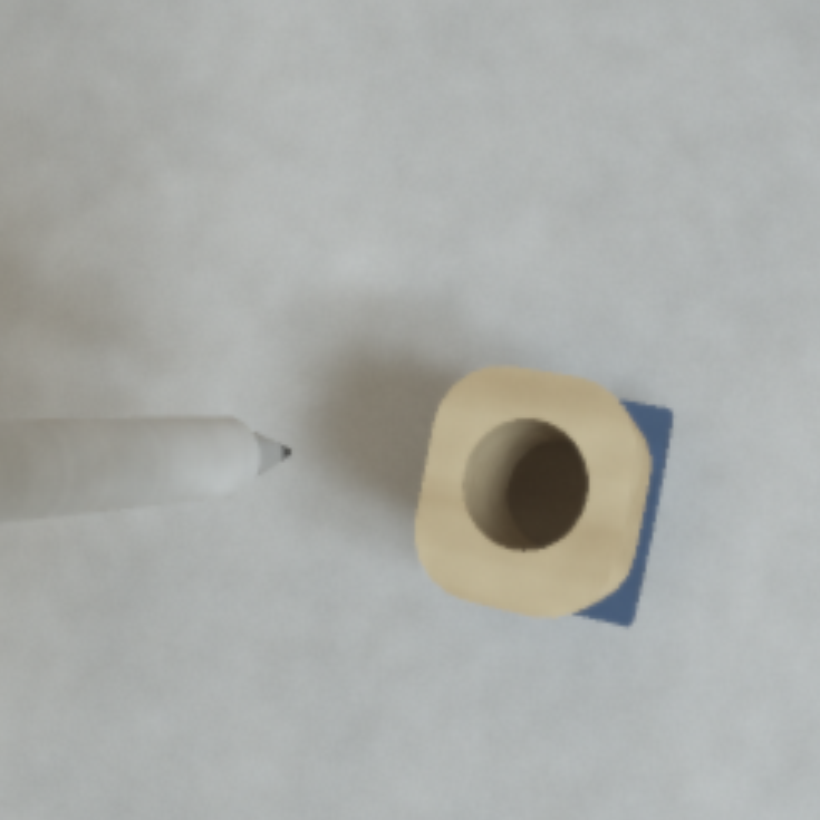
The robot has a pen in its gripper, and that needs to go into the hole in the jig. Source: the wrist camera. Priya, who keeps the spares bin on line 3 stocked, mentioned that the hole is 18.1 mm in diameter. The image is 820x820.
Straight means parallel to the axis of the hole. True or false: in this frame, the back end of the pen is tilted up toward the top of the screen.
False
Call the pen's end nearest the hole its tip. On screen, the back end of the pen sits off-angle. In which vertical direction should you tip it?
Up
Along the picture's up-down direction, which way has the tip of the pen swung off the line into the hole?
Upward
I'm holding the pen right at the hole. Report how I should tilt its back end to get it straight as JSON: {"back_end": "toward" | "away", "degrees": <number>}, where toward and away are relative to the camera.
{"back_end": "toward", "degrees": 6}
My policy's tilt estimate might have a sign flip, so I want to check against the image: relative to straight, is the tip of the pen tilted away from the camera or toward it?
The tip is tilted toward the camera.
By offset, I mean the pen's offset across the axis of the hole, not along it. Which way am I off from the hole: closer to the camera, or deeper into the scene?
Deeper into the scene.
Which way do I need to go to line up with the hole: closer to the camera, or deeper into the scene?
Closer to the camera.
